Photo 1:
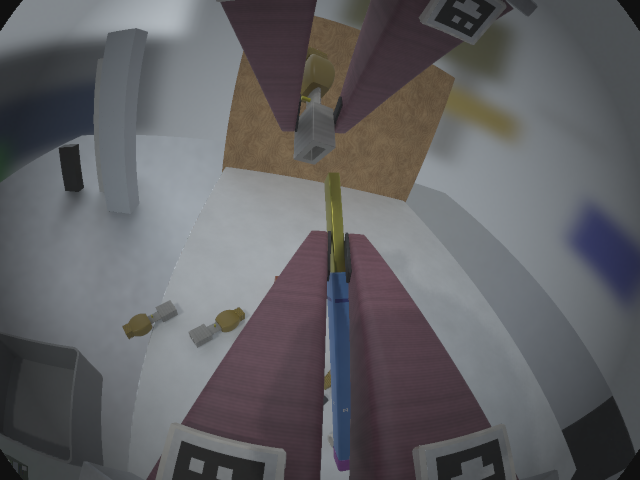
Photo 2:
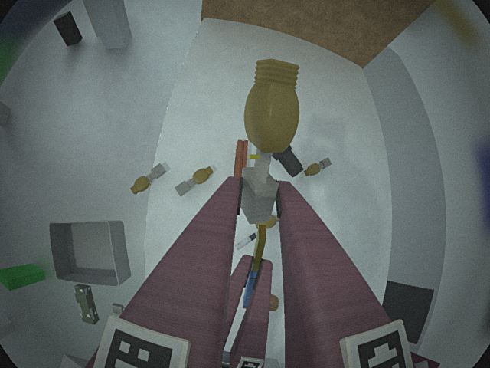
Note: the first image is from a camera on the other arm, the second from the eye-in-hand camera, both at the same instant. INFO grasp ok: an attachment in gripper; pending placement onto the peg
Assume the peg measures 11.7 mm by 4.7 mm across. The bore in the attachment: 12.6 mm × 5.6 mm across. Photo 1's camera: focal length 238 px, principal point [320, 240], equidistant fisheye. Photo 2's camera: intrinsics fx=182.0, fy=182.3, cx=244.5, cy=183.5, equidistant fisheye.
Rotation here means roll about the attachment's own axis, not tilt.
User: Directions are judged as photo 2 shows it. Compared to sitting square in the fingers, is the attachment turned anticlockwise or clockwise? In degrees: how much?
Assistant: 22 degrees anticlockwise
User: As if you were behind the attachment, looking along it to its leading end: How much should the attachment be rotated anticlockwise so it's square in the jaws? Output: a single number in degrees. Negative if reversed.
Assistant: -22
